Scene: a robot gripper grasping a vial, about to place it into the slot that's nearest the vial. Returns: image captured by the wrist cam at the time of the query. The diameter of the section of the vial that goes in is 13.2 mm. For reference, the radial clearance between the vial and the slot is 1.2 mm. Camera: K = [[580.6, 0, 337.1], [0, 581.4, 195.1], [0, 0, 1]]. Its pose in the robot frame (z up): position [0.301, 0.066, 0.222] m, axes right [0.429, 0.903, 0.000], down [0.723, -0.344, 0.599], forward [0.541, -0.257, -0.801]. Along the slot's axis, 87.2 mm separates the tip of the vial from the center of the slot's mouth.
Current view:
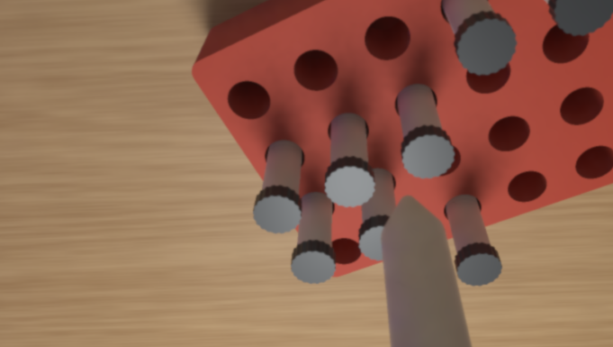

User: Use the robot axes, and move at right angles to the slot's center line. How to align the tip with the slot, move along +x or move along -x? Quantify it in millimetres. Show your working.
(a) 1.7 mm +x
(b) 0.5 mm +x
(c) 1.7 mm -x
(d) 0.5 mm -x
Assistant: Move right ≈ 1.9 mm, along [0.23, 0.97, 0.00]
Move to the far side ≈ -2.2 mm, along [0.97, -0.23, 0.00]
x: 1.9 × 0.23 + -2.2 × 0.97 = -1.7 mm
Final answer: c

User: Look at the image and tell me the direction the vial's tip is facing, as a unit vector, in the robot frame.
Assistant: [0.00, 0.00, -1.00]

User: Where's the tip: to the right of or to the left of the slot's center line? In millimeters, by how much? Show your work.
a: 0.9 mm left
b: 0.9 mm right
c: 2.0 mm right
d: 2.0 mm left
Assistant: Tip at [407, 201], slot at [387, 38]
Gap along the axis ≈ 87.2 mm
Pushed straight in, it lands at [382, 45]
Its miss has a component of 5.8 px left
Scale that way ≈ 2.97 px/mm
Offset = 5.8 / 2.97 = 2.0 mm
Final answer: d

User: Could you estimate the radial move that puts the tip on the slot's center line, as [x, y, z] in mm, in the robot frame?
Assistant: [-1.6, 2.4, 0.0]

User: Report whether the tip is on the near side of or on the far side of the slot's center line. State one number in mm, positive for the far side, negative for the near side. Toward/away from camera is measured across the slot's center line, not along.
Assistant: 2.2

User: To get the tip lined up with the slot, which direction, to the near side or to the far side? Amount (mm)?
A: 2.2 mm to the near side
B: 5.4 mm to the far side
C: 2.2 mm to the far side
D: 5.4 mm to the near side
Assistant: A

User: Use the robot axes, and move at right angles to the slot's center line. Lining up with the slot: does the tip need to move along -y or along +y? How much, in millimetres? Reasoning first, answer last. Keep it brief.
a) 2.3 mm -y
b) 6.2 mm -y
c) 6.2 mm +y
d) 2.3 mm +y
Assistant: Move right ≈ 1.9 mm, along [0.23, 0.97, 0.00]
Move to the far side ≈ -2.2 mm, along [0.97, -0.23, 0.00]
y: 1.9 × 0.97 + -2.2 × -0.23 = 2.3 mm
Final answer: d

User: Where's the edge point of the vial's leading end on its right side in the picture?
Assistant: [414, 200]

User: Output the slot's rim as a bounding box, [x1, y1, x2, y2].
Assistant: [364, 16, 410, 60]

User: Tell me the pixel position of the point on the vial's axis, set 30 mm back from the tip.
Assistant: [423, 302]

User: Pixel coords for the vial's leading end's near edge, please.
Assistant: [406, 195]

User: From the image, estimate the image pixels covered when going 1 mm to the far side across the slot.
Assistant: 2.8

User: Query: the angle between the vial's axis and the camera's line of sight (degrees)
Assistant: 38°

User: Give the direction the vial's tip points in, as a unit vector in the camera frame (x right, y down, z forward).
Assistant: [0.00, -0.60, 0.80]

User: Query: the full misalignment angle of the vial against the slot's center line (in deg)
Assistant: 0°
